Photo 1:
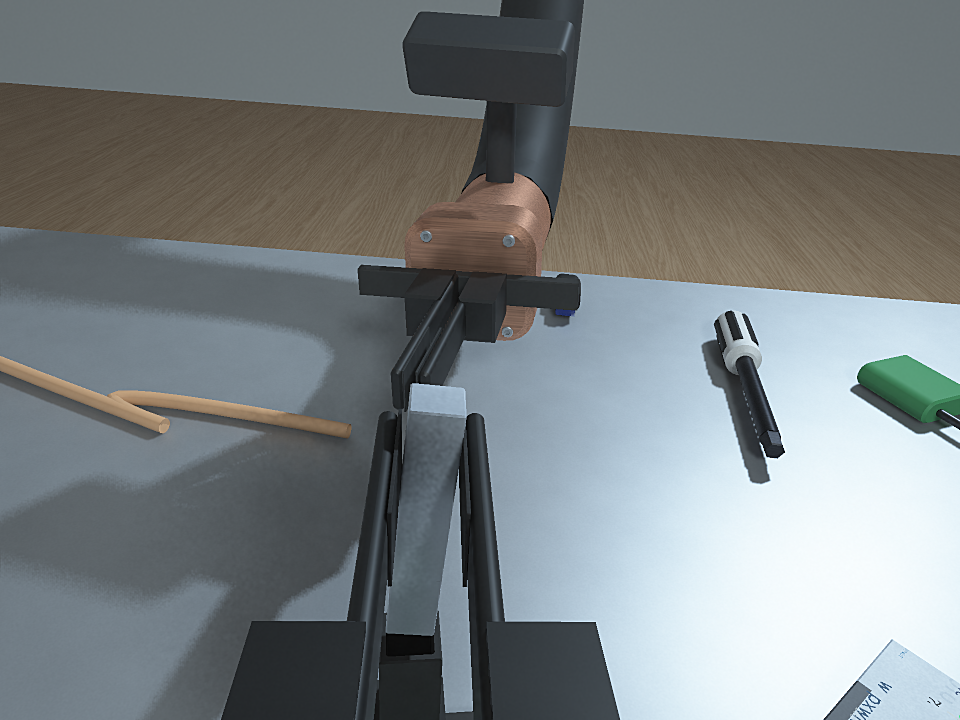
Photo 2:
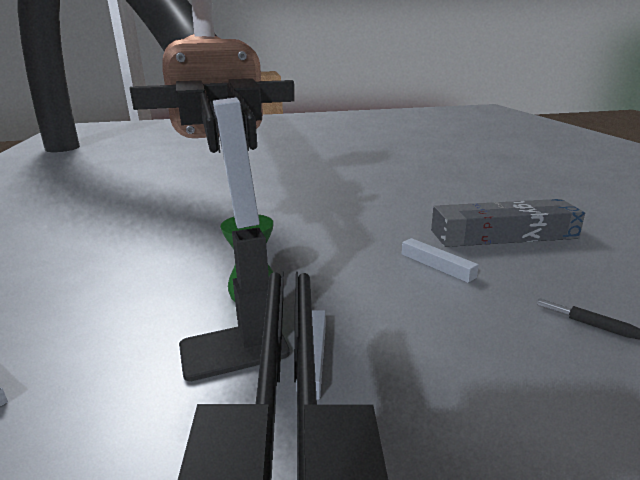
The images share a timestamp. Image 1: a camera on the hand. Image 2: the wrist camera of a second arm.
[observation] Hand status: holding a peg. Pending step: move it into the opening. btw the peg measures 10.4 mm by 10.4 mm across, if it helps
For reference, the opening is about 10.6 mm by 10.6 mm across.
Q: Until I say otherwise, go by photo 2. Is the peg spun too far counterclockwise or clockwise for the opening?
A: Clockwise

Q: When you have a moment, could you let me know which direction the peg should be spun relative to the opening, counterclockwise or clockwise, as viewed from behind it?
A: Counterclockwise

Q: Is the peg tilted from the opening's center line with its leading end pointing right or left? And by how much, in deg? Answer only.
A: 4° right

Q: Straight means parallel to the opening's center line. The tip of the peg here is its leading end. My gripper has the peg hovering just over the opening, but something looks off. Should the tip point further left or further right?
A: Further left.

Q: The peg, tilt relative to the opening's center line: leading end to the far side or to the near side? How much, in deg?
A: 2° to the far side
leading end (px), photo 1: (410, 616)
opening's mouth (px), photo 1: (409, 635)
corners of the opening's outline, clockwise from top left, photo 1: (386, 617), (432, 614), (434, 654), (386, 656)
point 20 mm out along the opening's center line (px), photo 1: (411, 571)
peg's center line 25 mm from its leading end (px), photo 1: (421, 529)
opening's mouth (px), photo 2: (248, 234)
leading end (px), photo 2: (247, 222)
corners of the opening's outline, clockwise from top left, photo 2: (235, 231), (256, 228), (261, 236), (239, 240)
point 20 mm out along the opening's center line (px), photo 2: (244, 194)
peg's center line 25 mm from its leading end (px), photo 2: (238, 172)
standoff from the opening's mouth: 6.1 mm
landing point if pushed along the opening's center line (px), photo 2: (248, 234)
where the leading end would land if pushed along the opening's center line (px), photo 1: (410, 635)
